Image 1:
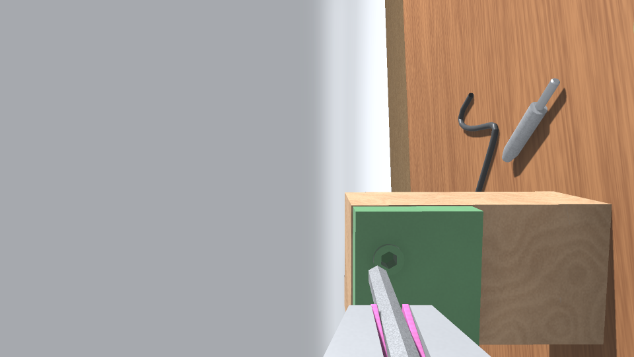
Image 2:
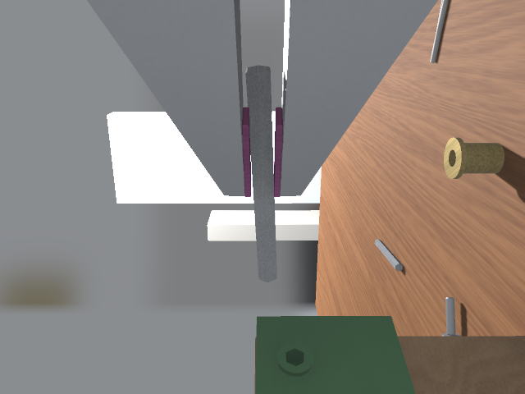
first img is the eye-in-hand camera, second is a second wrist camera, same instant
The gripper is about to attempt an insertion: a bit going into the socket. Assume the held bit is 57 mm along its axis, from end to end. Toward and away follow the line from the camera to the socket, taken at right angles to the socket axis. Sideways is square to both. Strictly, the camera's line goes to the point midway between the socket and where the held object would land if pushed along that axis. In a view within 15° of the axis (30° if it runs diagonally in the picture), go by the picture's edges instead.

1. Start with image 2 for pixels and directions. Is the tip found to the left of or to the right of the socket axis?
left

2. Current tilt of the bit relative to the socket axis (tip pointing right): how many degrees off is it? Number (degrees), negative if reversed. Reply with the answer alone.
2

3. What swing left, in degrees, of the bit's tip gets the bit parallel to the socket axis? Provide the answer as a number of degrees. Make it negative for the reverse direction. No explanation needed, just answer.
2

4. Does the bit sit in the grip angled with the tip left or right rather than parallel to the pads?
right

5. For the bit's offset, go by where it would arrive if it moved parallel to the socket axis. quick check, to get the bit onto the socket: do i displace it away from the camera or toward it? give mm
toward the camera, 3.7 mm
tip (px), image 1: (377, 274)
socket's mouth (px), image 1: (389, 260)
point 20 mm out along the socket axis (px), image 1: (400, 278)
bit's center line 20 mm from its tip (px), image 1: (385, 301)
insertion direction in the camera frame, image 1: [0.00, -0.09, 1.00]
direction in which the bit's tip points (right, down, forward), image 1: [0.04, -0.09, 0.99]
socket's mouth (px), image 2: (295, 357)
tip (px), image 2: (267, 276)
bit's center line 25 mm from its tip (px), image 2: (264, 200)
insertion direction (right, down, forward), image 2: [0.00, 0.83, 0.56]
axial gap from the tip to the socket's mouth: 29.3 mm
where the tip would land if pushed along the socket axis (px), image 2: (267, 345)
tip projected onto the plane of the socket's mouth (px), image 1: (365, 248)

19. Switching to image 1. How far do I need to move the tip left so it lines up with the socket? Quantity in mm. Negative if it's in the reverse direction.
-5.5

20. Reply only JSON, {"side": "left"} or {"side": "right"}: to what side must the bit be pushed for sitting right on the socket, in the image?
{"side": "right"}

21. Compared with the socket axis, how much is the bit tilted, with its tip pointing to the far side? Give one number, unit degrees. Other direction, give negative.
1

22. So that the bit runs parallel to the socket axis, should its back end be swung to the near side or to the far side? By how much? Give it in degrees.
1° to the far side
